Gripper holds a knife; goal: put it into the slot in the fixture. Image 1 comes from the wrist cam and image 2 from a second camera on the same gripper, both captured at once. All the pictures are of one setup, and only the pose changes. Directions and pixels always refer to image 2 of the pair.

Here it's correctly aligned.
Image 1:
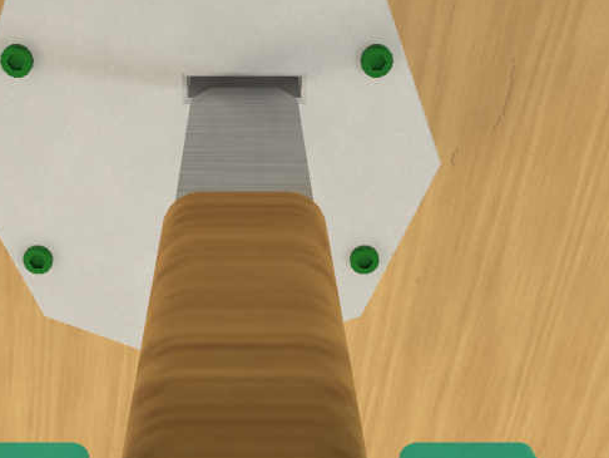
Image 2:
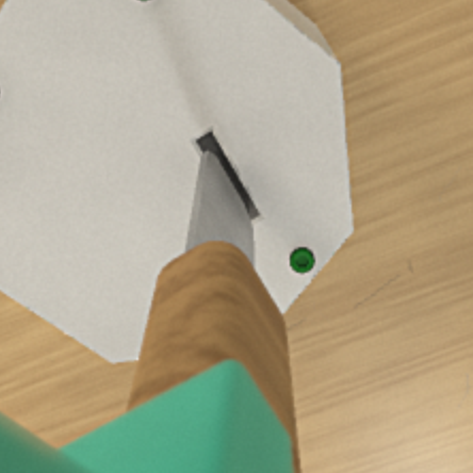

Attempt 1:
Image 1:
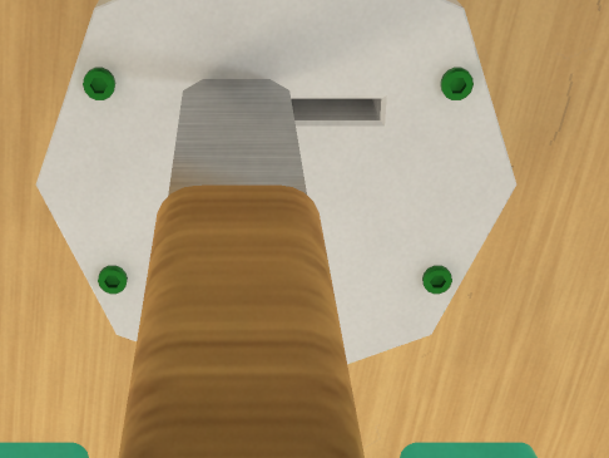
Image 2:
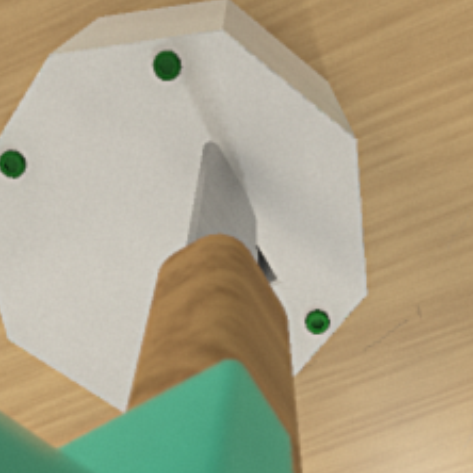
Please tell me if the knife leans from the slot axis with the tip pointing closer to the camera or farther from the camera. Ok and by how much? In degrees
closer, 1°

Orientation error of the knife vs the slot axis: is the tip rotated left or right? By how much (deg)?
0°

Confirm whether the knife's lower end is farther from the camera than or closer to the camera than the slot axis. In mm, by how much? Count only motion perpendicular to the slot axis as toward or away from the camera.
closer, 15.5 mm

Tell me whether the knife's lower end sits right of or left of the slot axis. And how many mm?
left, 3.4 mm
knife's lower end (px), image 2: (231, 171)
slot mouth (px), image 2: (247, 246)
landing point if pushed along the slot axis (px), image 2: (231, 170)
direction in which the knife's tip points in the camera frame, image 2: [0.00, -0.51, 0.86]

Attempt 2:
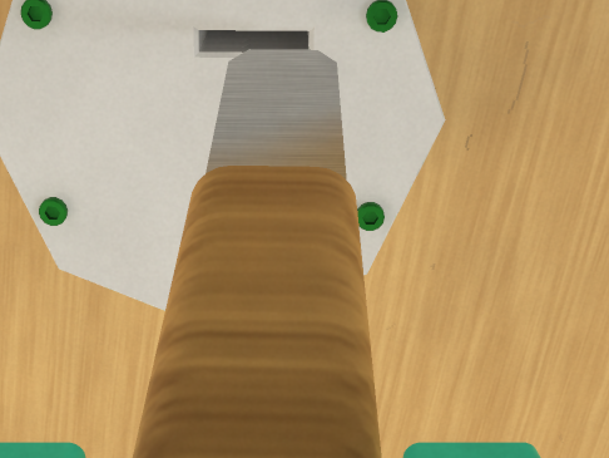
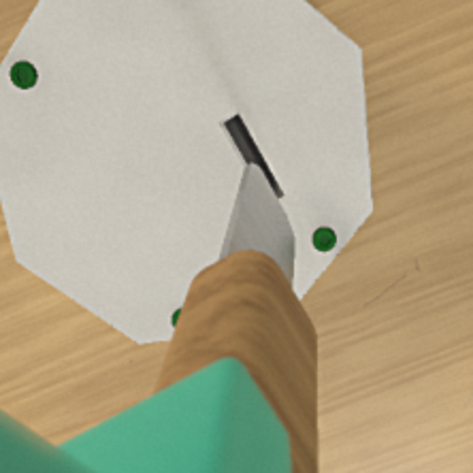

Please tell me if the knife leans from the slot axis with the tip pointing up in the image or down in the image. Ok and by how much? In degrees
up, 3°

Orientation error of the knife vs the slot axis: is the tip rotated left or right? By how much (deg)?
right, 5°

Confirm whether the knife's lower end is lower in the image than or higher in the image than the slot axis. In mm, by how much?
lower, 4.3 mm

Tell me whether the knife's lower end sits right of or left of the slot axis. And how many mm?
right, 3.2 mm
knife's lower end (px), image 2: (272, 193)
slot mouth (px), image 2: (254, 160)
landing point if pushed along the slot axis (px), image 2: (269, 181)
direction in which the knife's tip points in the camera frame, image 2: [0.07, -0.48, 0.87]

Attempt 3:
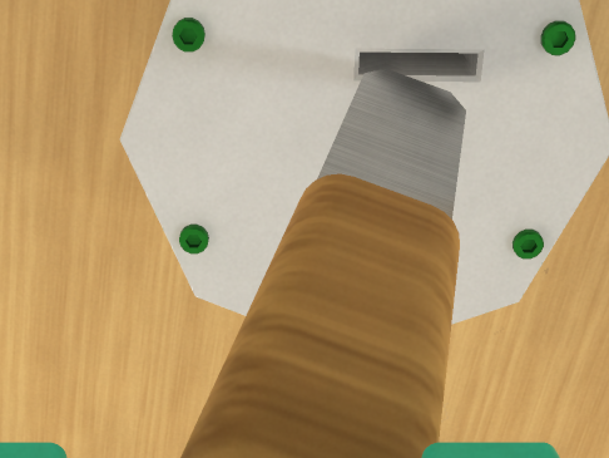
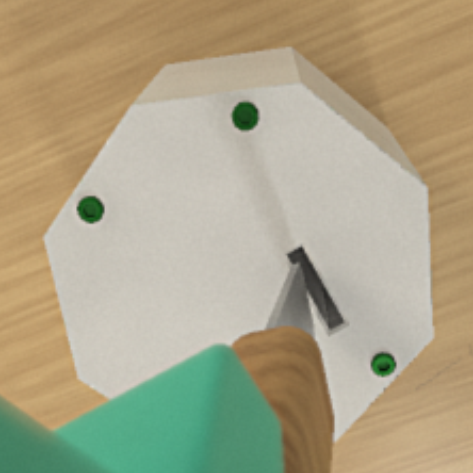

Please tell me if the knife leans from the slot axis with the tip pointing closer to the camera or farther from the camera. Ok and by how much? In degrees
farther, 9°

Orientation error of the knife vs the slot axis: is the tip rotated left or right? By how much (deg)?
right, 4°

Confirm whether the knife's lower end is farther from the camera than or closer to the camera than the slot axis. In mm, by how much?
farther, 0.7 mm

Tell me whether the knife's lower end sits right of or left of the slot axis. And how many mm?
left, 2.3 mm
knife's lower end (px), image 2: (306, 297)
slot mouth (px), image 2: (316, 290)
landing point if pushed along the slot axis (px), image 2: (306, 295)
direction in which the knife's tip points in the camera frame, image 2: [0.12, -0.33, 0.93]
